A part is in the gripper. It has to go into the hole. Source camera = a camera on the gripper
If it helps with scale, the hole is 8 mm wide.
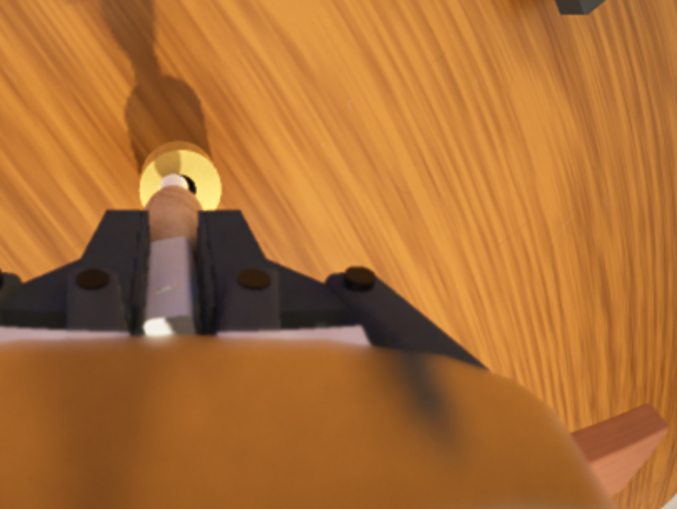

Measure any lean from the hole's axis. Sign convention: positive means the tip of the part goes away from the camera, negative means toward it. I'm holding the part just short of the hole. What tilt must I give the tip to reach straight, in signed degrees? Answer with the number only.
7
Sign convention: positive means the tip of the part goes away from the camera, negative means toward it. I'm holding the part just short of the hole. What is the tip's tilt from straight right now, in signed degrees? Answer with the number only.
-7
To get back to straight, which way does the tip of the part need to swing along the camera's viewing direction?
Away from the camera
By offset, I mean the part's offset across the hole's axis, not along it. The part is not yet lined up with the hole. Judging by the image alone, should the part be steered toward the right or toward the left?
Toward the right
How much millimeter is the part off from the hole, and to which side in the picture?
1.7 mm to the left
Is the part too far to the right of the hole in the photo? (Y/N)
N
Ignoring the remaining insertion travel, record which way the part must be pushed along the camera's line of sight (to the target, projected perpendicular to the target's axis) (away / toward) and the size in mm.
Away, 2.1 mm
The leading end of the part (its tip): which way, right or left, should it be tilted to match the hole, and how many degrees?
Left, 3°
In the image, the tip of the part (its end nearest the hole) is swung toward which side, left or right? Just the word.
right
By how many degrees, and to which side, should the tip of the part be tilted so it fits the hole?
3° to the left
